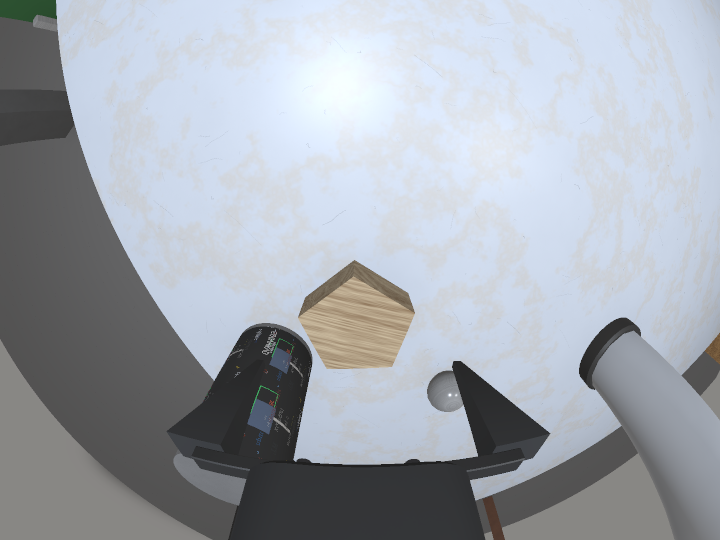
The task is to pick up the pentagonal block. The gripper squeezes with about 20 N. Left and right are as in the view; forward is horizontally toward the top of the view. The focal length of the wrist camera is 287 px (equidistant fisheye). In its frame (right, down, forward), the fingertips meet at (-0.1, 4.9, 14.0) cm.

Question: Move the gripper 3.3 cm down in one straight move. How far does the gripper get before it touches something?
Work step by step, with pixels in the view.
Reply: Path of the gripper's tip: (358, 366) to (358, 330)
Height above the table: 7.2 cm to 3.9 cm
Nothing is in the way.
Answer: All the way
